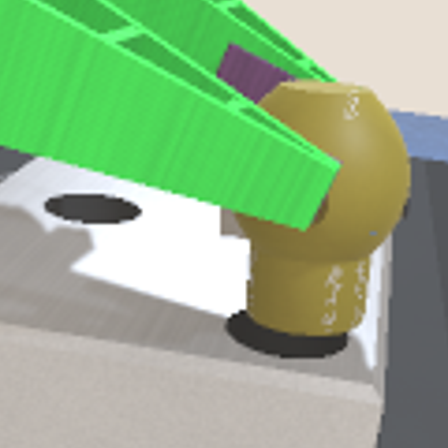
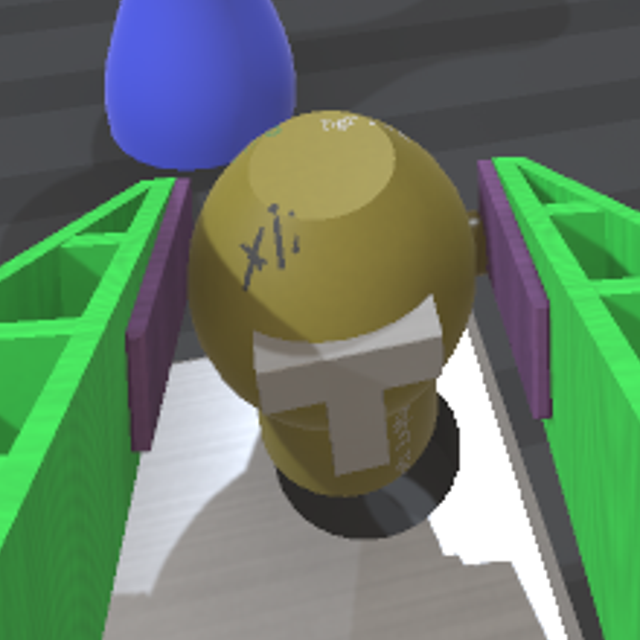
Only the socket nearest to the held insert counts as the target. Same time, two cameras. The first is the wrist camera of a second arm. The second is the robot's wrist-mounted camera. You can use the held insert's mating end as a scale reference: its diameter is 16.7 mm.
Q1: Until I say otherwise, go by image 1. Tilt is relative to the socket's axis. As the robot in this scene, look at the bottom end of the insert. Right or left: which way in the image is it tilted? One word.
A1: right
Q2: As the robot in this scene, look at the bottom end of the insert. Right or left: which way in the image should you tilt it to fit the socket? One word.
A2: left
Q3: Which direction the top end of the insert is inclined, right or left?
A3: It is inclined to the left.
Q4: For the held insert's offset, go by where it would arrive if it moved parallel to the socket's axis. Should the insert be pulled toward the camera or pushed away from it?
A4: pulled
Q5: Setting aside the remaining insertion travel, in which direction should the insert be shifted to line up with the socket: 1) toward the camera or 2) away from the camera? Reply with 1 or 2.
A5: 1
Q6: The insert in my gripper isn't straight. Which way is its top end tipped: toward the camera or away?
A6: Away from the camera.
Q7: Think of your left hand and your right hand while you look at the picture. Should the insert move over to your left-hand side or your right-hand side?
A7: It should move over to the left-hand side.
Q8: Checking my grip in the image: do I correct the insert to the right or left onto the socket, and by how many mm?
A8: Left, 2.1 mm
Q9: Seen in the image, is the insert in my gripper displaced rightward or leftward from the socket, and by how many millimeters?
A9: Rightward, 2.1 mm
